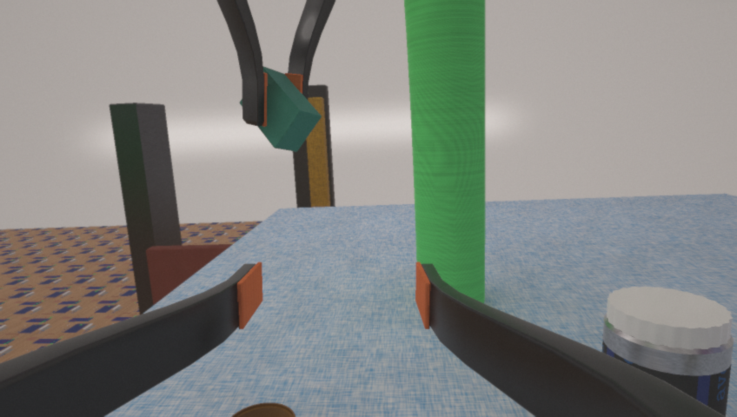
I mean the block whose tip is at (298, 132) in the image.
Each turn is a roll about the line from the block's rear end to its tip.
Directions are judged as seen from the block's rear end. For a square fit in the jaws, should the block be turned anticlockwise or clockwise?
clockwise
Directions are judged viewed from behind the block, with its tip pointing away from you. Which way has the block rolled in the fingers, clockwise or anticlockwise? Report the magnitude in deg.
anticlockwise, 15°
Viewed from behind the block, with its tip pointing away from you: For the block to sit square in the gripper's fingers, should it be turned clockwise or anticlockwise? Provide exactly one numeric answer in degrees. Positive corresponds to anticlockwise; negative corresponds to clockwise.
-15
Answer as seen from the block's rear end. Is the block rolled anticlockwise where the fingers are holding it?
yes
